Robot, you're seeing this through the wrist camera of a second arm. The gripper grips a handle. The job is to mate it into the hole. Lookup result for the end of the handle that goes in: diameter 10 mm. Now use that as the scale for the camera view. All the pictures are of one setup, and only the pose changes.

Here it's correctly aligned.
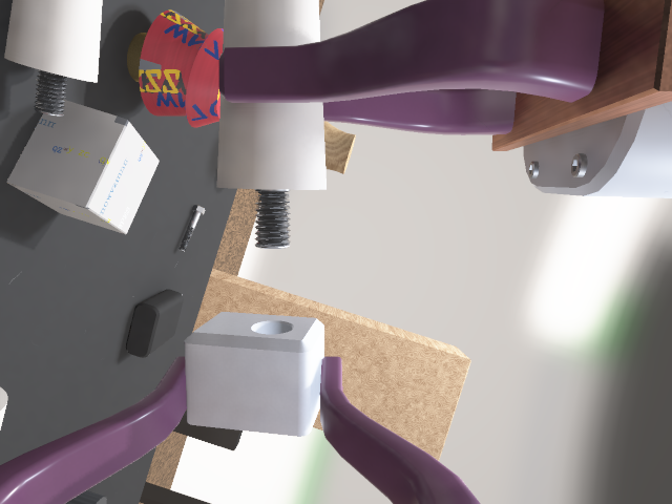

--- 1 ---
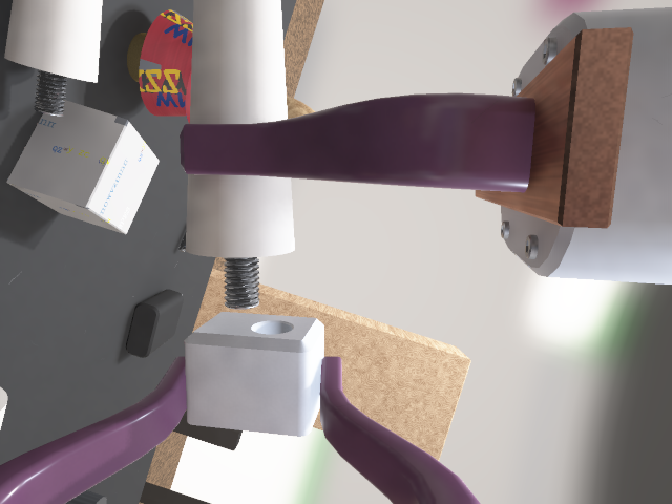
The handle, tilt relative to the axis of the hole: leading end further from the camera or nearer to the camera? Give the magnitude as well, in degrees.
0 deg
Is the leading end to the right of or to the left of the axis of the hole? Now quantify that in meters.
0.0085 m left
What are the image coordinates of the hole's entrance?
(272, 327)
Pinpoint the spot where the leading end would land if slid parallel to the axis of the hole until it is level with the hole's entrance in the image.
(242, 327)
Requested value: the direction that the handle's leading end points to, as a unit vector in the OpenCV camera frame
[-0.02, 0.99, 0.16]
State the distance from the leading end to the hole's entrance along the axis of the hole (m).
0.0066
